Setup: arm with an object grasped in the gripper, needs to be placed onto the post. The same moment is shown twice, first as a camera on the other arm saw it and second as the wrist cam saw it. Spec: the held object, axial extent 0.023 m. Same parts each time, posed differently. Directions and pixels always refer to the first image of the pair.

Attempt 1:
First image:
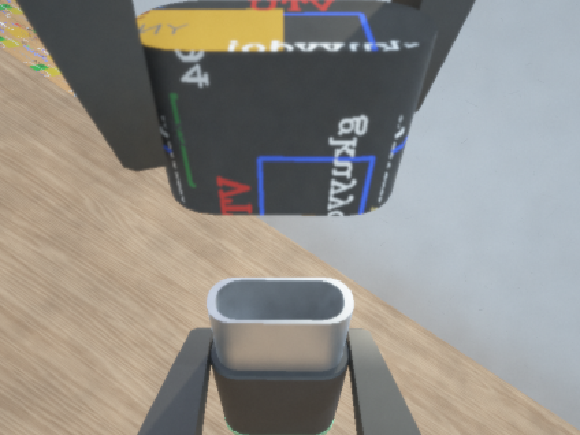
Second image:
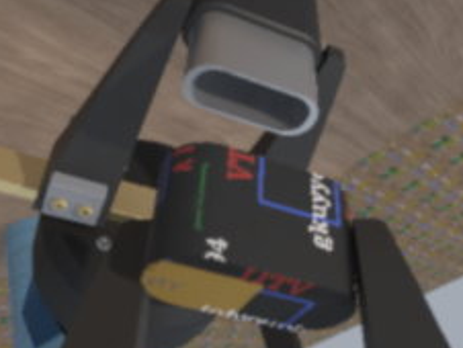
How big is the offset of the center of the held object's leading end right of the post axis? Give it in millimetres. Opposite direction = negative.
0.1
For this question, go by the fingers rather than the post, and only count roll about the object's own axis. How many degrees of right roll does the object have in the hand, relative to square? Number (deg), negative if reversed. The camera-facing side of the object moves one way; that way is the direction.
-24
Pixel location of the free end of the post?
(279, 299)

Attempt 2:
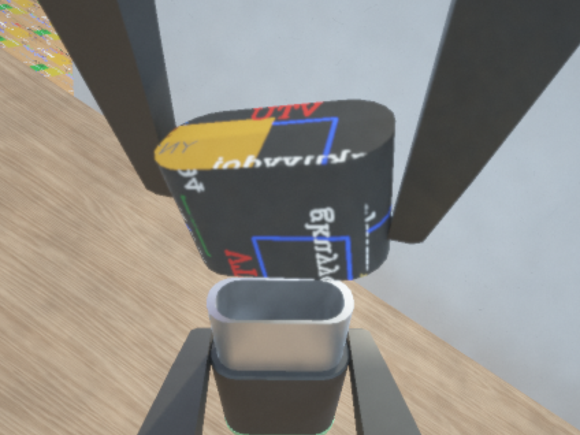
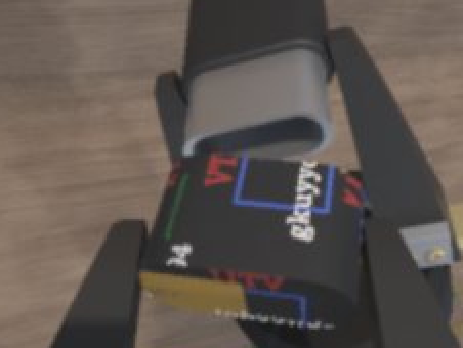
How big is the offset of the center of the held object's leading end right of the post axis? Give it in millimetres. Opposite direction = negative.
2.2
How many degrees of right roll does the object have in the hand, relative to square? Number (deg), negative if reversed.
5
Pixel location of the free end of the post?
(279, 299)

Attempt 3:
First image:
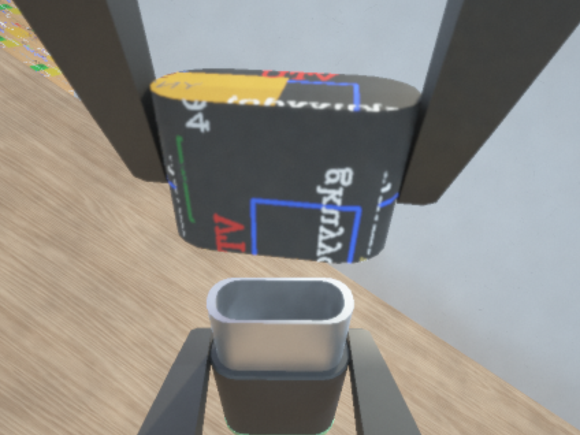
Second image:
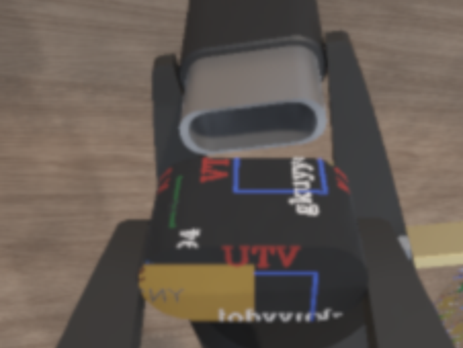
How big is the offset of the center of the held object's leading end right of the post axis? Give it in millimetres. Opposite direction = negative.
0.0
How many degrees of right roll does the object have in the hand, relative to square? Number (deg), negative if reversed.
0
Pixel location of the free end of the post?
(279, 299)

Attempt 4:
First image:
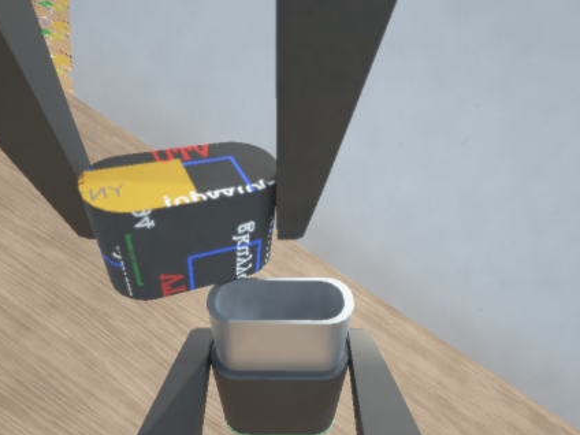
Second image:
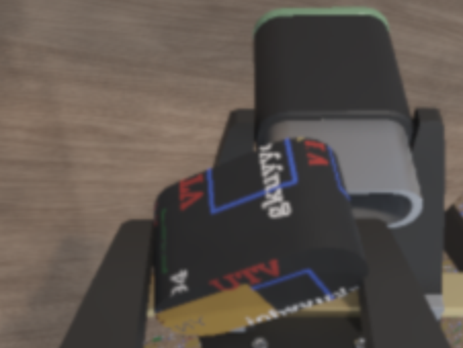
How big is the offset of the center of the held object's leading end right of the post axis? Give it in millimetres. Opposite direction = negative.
-18.5
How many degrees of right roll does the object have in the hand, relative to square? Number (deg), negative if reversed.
25
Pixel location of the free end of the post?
(279, 299)

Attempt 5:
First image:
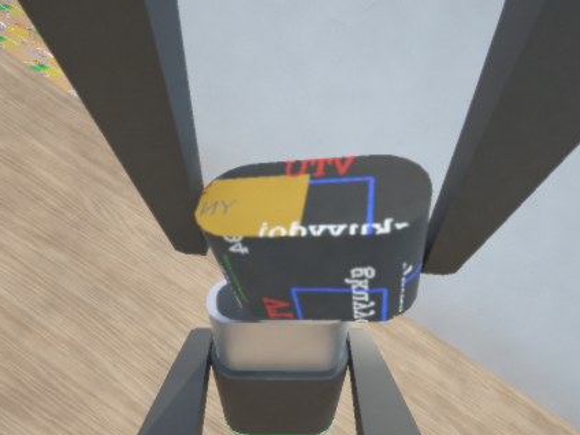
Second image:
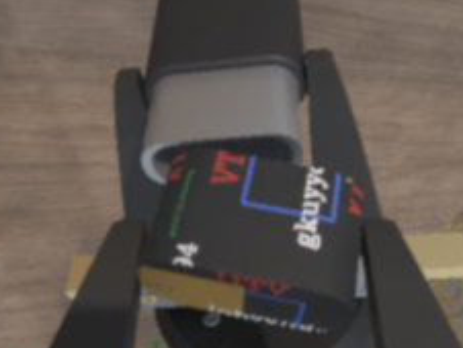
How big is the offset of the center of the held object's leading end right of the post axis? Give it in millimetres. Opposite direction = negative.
8.7
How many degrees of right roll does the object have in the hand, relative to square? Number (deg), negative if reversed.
-3
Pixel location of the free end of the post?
(279, 299)
